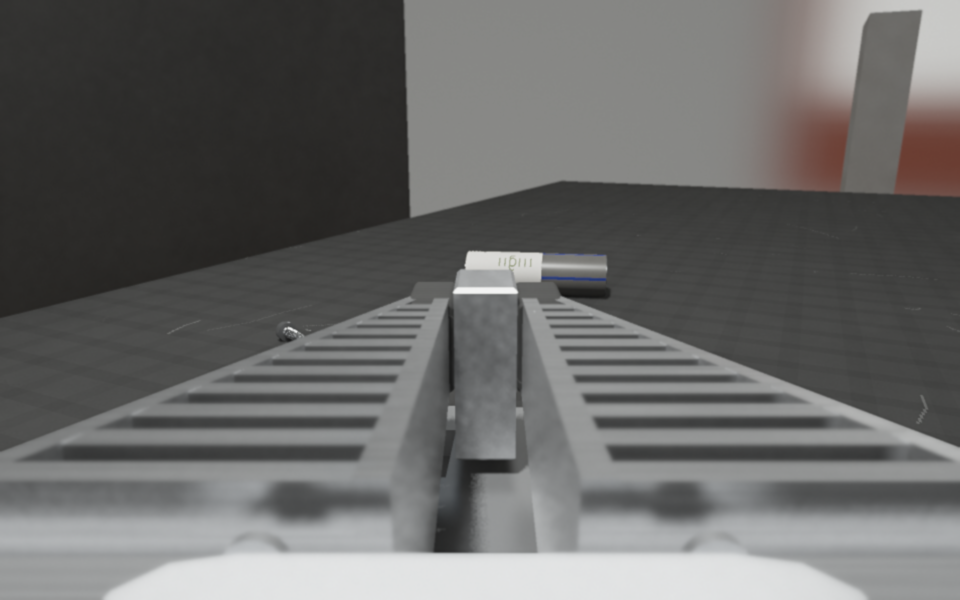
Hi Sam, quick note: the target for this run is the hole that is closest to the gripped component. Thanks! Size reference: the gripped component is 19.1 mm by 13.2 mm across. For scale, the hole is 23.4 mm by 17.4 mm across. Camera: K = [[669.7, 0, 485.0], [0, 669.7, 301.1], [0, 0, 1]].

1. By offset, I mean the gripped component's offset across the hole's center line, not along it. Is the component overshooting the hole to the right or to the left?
right
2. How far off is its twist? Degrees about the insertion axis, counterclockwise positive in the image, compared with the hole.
+3
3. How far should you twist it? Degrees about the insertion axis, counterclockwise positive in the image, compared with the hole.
-3
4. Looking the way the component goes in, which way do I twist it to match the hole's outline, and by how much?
Clockwise, 3°
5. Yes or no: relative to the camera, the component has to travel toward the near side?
No
